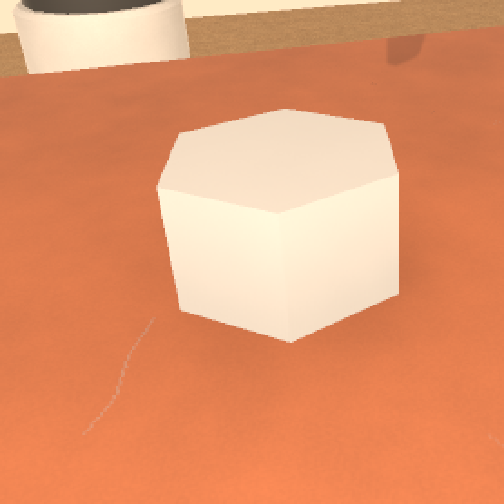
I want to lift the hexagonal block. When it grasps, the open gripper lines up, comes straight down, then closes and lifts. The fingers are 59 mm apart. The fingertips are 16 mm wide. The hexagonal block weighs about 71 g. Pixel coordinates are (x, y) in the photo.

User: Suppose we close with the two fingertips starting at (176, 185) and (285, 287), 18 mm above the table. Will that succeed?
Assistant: Yes
